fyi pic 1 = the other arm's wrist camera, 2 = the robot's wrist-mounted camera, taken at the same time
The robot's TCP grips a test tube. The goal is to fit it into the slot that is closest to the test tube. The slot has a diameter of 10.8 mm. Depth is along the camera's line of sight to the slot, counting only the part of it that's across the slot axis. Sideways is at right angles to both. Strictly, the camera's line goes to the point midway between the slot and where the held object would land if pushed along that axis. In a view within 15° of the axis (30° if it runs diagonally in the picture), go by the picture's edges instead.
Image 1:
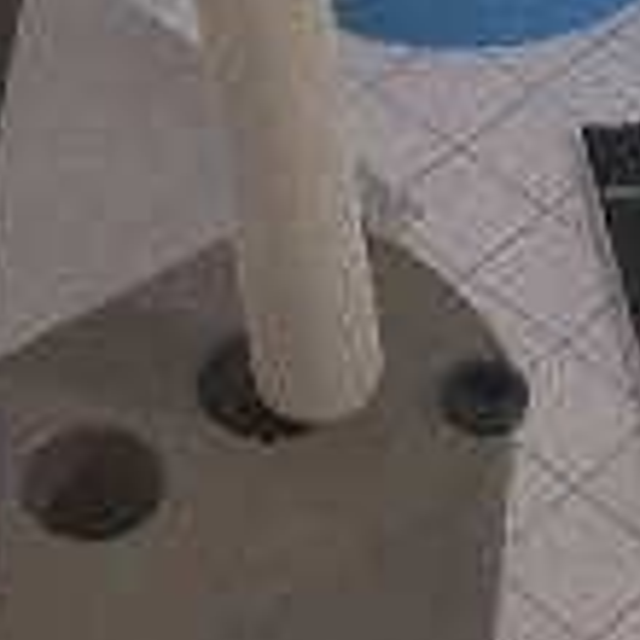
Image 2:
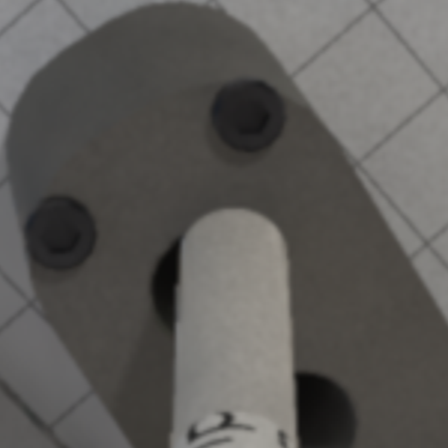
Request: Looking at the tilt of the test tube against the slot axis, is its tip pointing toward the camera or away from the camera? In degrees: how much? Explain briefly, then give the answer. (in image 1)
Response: If it were straight, the test tube would be seen about 41° from end-on
It's seen about 48° from end-on
Its rear end leans 48 - 41 = 7° away from the camera, so its tip points toward the camera
=> 7° toward

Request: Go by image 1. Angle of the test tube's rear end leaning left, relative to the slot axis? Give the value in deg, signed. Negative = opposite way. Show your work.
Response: Tip at (320, 381)
30 mm back along its center line: (273, 68)
If it were straight, that would be at (332, 99)
The difference has a component of 60.2 px left
At about 13.96 px/mm, that's 60.2 / 13.96 = 4.3 mm
Its rear end leans asin(4.3 / 30) = 8° that way, so its tip points right
=> 8

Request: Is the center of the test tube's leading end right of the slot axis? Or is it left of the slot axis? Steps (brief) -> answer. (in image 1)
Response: Tip at (320, 381), slot at (267, 382)
Gap along the axis ≈ 1.9 mm
Pushed straight in, it lands at (319, 398)
Its miss has a component of 52.5 px right
Scale that way ≈ 13.0 px/mm
Offset = 52.5 / 13.0 = 4.0 mm
=> Right

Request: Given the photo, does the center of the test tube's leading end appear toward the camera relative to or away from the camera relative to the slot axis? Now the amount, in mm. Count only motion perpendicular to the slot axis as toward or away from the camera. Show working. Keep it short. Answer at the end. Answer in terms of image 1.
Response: Image 1: tip at (320, 381), slot at (267, 382)
Image 2: tip at (233, 254), slot at (210, 289)
Let g be the gap along the axis, d the offset away from image 1's camera, and s the offset to the right in image 1
s ≈ 4.0 mm
In image 1 it looks 0.2 mm out along the axis: 0.65 g + 0.76 d - 0.01 s = 0.2
In image 2 it looks 3.2 mm across the axis (right is positive): -0.87 d + 0.49 s = 3.2
Solving: g = 2.0 mm, d = -1.4 mm
=> 1.4 mm toward
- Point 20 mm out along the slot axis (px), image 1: (272, 200)
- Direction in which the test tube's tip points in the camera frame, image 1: [0.12, 0.86, 0.50]
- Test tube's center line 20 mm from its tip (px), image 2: (233, 350)
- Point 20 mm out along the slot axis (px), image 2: (240, 358)
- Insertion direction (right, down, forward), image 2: [-0.10, -0.31, 0.95]
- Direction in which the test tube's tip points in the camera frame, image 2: [0.03, -0.43, 0.90]
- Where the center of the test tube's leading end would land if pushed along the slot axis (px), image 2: (230, 248)

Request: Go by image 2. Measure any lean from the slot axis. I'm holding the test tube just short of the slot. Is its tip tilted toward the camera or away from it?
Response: Toward the camera.
